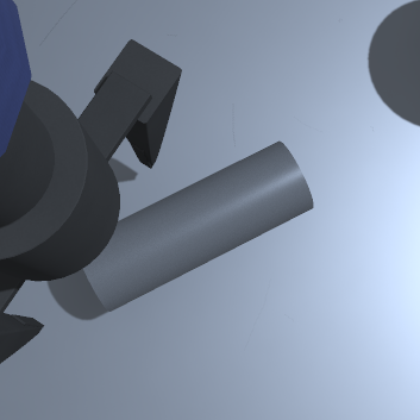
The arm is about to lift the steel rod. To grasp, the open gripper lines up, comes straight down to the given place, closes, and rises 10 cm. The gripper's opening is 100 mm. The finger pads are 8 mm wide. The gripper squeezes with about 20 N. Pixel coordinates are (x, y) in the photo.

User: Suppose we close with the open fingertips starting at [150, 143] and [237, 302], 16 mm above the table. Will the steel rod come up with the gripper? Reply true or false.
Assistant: true
